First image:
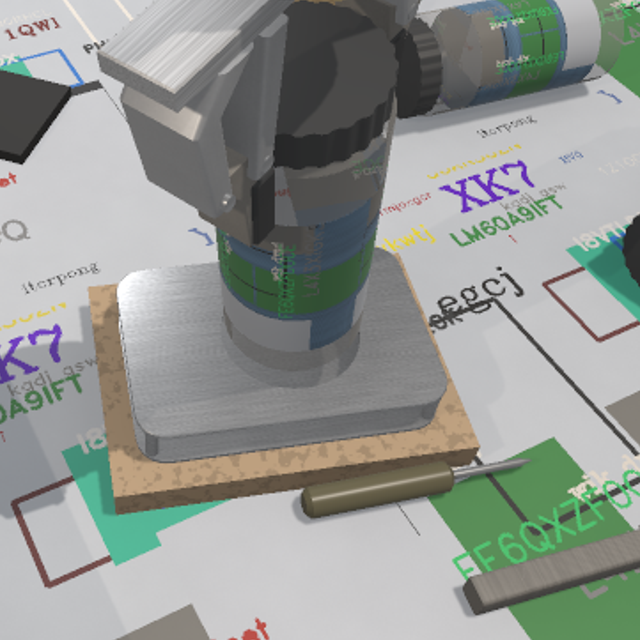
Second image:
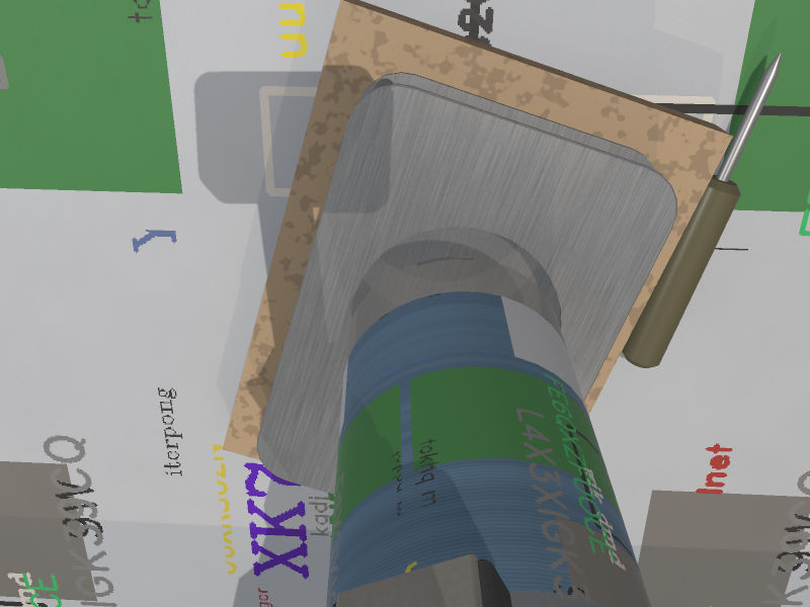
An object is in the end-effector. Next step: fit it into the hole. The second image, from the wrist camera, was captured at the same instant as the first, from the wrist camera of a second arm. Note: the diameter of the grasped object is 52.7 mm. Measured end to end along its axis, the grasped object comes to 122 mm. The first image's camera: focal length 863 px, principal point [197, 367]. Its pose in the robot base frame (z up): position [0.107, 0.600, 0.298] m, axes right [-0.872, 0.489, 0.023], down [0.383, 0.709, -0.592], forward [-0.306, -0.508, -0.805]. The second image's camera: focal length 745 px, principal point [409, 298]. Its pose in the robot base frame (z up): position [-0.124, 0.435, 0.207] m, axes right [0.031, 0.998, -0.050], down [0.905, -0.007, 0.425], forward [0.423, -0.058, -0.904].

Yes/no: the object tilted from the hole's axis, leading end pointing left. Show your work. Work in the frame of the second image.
Leading end at [452, 343]
50 mm back along its center line: [471, 499]
If it were straight, that would be at [452, 469]
The difference has a component of 18.0 px right
At about 5.24 px/mm, that's 18.0 / 5.24 = 3.4 mm
Its rear end leans asin(3.4 / 50) = 4° that way, so its leading end points left
So: Yes
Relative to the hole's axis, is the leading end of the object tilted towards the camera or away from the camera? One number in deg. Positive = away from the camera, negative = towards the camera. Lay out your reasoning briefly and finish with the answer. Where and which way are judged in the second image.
Leading end at [452, 343]
50 mm back along its center line: [471, 499]
If it were straight, that would be at [452, 469]
The difference has a component of 32.2 px away from the camera
At about 4.17 px/mm, that's 32.2 / 4.17 = 7.7 mm
Its rear end leans asin(7.7 / 50) = 9° that way, so its leading end points towards the camera
So: -9
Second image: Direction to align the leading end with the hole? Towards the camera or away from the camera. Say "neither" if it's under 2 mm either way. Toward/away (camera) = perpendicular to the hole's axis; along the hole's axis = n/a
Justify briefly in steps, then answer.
The second image: leading end at [452, 343], hole at [455, 325]
The first image: leading end at [292, 313], hole at [290, 331]
Let g be the gap along the axis, d the offset away from the second image's camera, and s the offset to the right in the second image
s ≈ -0.9 mm
In the second image it looks 4.3 mm out along the axis: 0.46 g + 0.89 d = 4.3
In the first image it looks 7.0 mm out along the axis: 0.63 g - 0.5 d - 0.59 s = 7.0
Solving: g = 10.0 mm, d = -0.3 mm
So: neither
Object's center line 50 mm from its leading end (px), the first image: [295, 234]
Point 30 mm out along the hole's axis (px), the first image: [299, 280]
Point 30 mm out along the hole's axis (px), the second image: [456, 386]
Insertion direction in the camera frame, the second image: [0.05, -0.42, 0.90]
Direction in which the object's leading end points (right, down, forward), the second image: [-0.02, -0.56, 0.83]
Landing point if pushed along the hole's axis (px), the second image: [452, 324]
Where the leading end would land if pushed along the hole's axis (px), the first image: [289, 329]
